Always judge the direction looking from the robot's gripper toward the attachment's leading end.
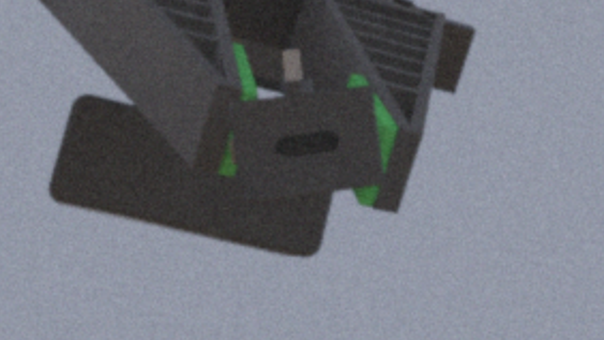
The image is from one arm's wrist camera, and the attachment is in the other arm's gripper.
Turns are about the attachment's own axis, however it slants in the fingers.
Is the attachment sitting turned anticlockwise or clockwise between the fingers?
clockwise
